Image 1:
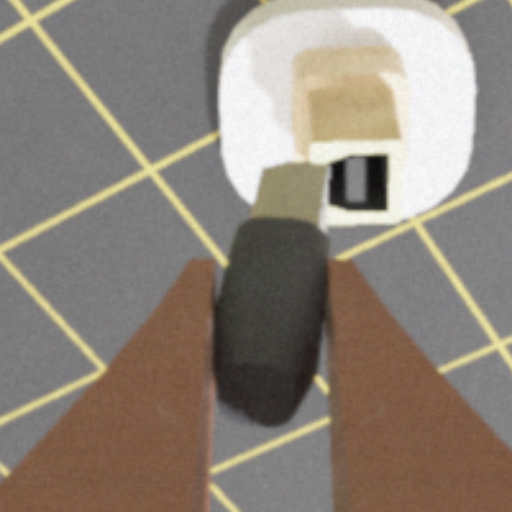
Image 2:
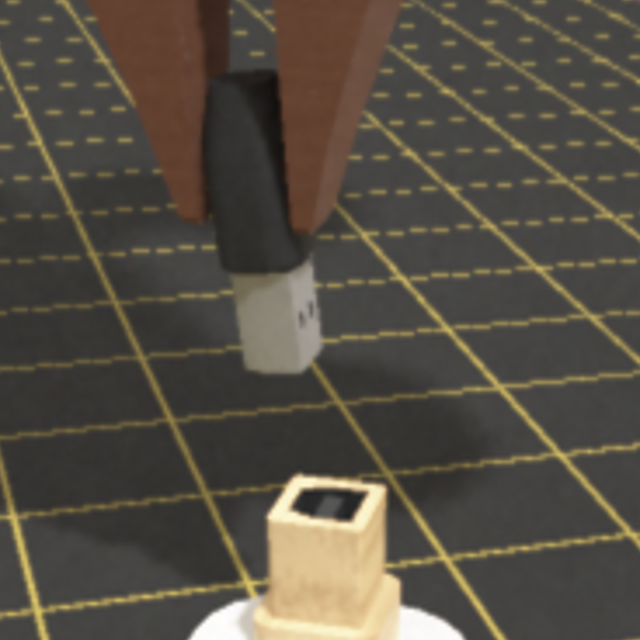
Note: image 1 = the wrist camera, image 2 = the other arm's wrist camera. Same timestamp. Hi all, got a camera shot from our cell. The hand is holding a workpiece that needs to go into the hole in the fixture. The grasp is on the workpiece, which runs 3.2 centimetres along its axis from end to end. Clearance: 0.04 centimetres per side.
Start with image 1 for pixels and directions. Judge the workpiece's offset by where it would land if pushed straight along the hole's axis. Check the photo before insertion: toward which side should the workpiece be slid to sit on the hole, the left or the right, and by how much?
The right, 7.1 mm
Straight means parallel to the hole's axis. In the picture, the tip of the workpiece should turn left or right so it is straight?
left
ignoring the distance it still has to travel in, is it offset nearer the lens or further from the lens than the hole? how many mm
nearer the lens, 8.8 mm
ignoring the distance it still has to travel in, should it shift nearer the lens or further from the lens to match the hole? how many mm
further from the lens, 8.8 mm
